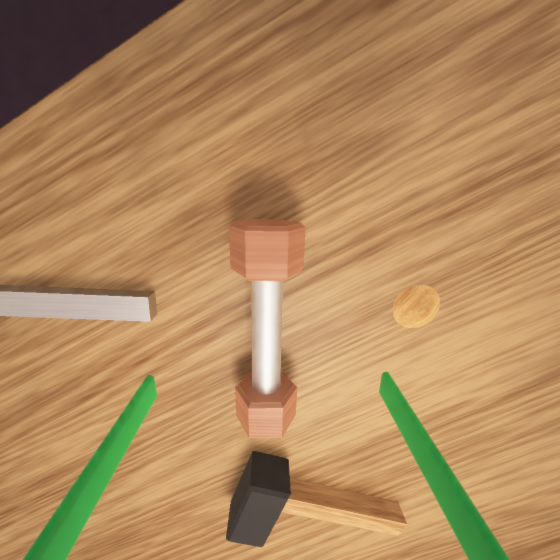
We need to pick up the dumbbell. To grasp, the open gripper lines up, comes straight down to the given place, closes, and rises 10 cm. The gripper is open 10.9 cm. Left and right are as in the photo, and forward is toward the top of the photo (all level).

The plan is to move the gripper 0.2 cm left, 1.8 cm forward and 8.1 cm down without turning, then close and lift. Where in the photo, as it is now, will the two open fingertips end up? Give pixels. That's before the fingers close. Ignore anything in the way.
(194, 290) and (338, 289)

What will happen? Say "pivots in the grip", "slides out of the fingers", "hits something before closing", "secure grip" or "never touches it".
pivots in the grip

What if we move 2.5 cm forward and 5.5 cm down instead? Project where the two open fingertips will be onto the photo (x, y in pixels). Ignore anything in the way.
(185, 294) and (351, 293)

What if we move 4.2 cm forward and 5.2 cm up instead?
(44, 391) and (476, 384)

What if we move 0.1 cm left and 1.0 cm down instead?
(161, 371) and (369, 369)
